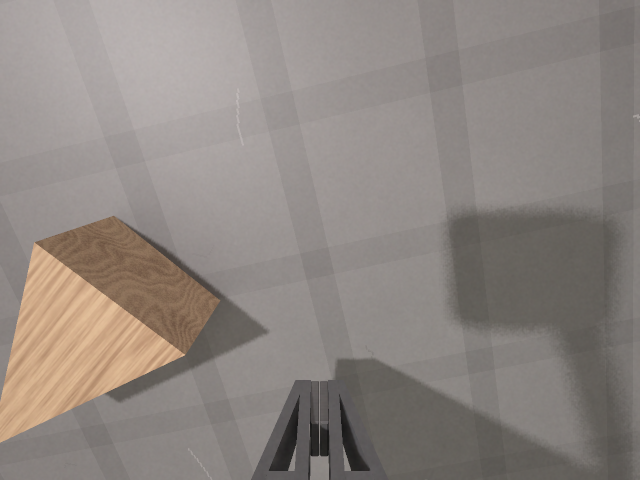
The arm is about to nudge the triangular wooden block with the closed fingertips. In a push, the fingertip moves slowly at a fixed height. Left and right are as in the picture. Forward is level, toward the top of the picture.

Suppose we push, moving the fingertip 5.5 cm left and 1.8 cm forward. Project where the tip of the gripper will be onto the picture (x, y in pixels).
[128, 342]

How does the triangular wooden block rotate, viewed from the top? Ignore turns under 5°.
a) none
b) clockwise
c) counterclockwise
c

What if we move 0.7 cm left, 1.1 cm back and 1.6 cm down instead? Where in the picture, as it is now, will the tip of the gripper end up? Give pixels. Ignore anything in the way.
[300, 391]

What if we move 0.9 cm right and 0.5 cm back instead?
[349, 409]

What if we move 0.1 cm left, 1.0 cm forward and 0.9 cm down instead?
[316, 350]
